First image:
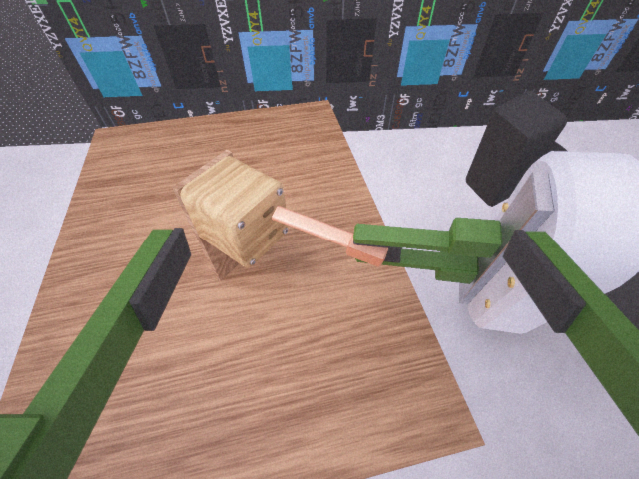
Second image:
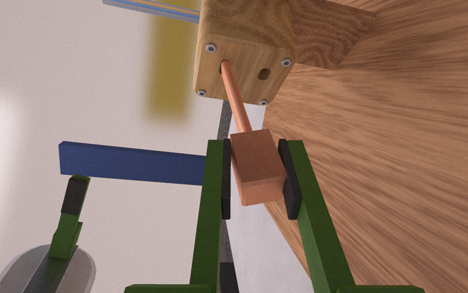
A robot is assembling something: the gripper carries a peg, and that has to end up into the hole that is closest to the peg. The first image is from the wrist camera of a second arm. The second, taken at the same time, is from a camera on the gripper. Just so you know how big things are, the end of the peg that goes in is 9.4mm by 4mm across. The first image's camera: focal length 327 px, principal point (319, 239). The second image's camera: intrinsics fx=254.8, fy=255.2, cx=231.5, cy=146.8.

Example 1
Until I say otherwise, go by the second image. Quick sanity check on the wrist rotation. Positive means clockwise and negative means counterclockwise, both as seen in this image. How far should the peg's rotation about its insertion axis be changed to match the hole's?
13°
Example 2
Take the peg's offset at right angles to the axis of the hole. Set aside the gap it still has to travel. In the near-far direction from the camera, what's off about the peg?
It's too near the camera.
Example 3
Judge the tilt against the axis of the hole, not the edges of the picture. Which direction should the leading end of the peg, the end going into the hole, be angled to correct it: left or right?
right
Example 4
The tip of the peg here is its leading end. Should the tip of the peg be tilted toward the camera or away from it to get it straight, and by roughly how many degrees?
Toward the camera, 14°
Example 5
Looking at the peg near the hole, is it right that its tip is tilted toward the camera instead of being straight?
No
